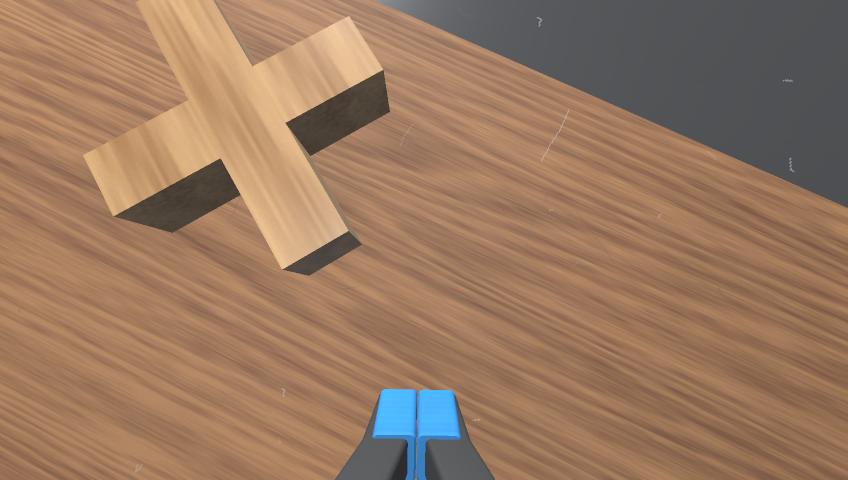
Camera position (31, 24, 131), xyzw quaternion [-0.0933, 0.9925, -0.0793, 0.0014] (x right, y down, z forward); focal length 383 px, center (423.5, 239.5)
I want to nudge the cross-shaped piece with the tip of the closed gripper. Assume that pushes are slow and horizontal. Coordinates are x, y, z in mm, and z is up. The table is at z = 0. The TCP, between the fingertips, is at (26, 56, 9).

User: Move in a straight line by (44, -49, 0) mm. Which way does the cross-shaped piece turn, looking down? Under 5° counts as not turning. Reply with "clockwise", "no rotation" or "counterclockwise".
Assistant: no rotation

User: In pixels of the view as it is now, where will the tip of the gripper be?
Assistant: (311, 227)

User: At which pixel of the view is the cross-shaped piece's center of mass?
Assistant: (255, 130)
